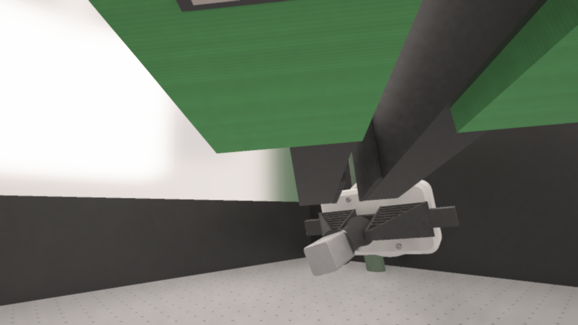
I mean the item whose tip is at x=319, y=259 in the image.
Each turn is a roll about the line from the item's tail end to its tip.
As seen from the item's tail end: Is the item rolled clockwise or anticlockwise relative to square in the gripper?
clockwise

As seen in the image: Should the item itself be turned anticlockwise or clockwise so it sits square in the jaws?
clockwise

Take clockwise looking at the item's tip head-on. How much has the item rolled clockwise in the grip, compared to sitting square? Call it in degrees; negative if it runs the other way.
-14

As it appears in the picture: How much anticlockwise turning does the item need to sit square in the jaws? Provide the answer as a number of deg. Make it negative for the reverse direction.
-14
